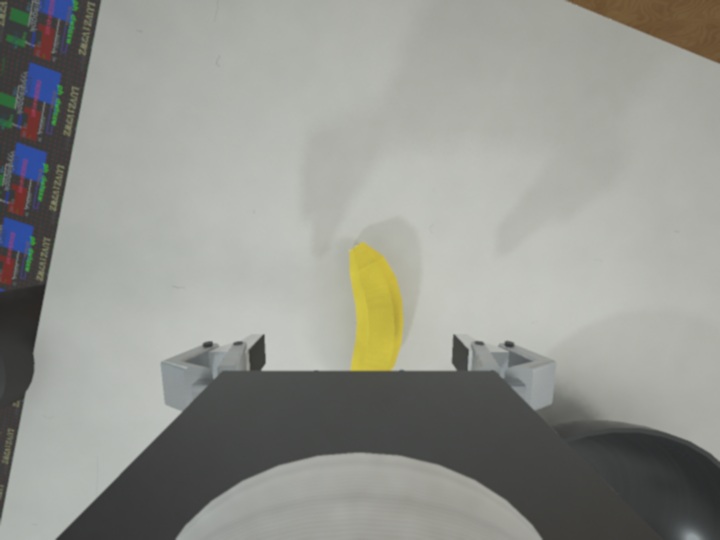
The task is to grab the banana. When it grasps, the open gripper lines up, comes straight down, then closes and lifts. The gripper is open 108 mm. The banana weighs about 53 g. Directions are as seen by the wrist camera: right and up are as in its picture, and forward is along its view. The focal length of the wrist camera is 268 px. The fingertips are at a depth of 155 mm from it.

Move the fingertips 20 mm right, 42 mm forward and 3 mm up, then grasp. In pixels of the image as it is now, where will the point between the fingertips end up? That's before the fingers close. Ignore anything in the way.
(386, 328)

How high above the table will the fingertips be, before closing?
4 mm

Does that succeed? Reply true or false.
true

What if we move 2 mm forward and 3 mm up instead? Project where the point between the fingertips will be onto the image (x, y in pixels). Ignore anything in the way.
(358, 342)

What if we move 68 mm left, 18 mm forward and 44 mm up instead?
(254, 272)
